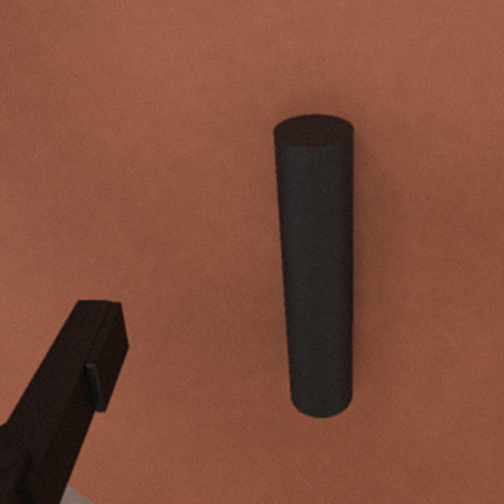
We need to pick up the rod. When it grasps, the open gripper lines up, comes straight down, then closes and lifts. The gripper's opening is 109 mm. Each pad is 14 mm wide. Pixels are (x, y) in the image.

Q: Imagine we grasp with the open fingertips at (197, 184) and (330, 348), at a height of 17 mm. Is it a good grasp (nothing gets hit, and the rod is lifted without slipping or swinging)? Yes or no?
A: No
